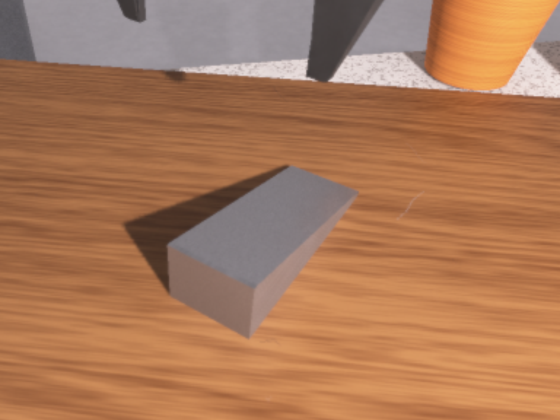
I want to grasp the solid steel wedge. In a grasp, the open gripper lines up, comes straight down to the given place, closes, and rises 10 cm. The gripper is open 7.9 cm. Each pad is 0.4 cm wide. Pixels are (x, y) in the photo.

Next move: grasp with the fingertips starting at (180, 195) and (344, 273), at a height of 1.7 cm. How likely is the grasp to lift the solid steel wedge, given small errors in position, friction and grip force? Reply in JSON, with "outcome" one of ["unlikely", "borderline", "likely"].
{"outcome": "likely"}
